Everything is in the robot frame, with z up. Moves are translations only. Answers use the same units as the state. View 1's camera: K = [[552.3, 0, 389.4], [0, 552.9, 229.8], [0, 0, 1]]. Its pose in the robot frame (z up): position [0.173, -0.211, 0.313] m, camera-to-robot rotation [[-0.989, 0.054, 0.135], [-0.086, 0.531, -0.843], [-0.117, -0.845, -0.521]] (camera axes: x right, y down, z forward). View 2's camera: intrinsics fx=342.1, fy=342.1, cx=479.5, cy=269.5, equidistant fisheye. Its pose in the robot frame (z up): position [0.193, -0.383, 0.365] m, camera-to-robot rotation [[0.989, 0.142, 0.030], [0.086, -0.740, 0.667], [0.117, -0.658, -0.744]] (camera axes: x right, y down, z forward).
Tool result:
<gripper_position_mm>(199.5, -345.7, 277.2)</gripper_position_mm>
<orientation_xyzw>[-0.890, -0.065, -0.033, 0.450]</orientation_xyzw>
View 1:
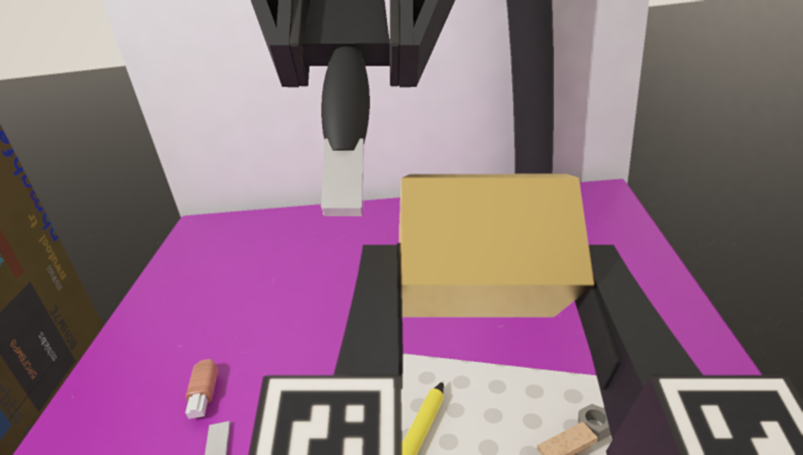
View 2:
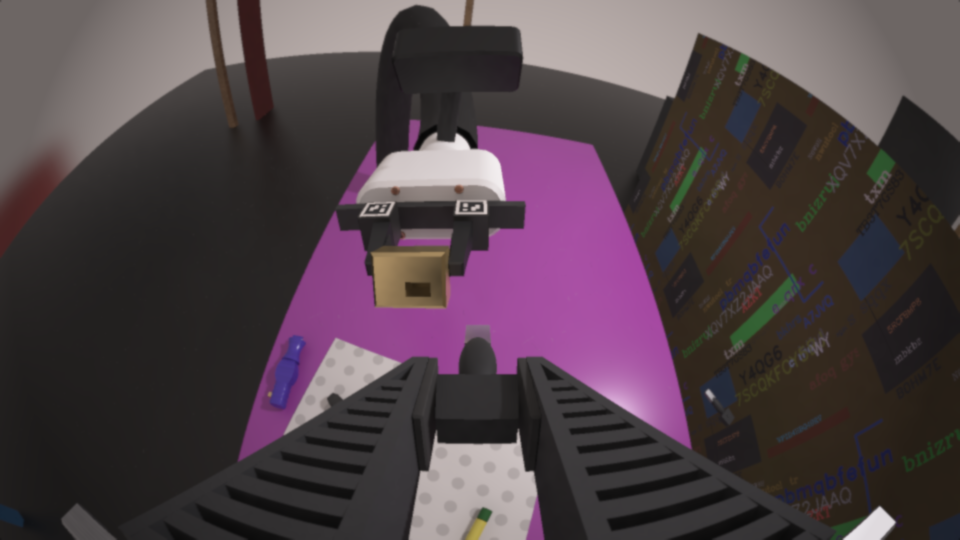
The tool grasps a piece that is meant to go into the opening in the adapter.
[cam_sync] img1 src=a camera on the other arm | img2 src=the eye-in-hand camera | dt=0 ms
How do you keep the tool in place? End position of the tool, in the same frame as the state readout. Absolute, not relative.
(199.5, -345.7, 277.2)
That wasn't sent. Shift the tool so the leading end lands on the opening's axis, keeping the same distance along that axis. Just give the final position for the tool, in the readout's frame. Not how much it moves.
(174.4, -339.1, 286.2)
